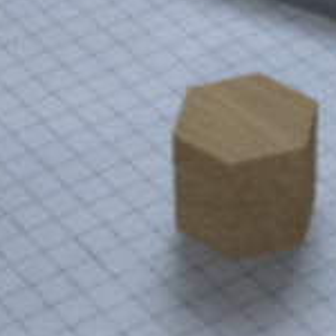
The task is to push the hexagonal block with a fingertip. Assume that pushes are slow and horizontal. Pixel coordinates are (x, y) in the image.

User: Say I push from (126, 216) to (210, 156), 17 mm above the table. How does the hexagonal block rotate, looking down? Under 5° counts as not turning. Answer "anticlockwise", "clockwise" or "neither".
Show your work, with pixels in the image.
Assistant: In the image, it goes mostly right.
The center of mass is at (245, 166).
The push's line passes above the center of mass.
Pushing right, above the center of mass, turns it clockwise.
Answer: clockwise
